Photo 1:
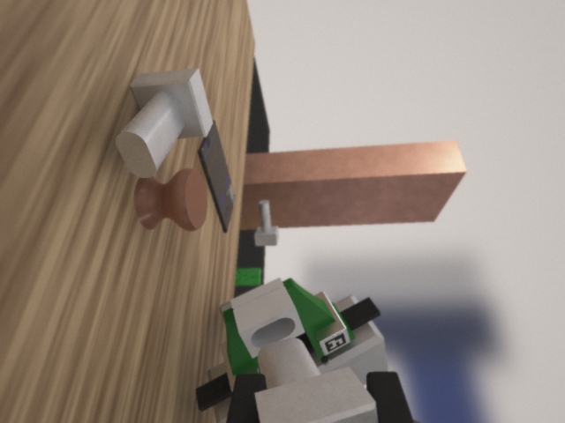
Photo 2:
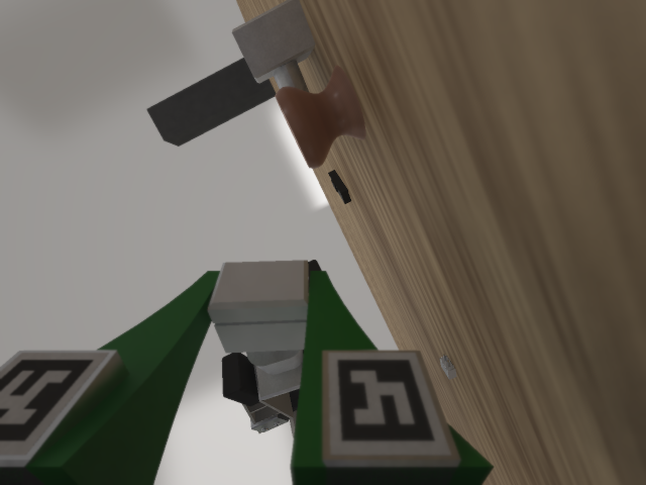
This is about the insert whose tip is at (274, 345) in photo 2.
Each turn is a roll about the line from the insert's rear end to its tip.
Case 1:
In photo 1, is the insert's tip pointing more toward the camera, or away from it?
Away
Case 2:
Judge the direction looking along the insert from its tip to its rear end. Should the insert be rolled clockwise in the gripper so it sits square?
No
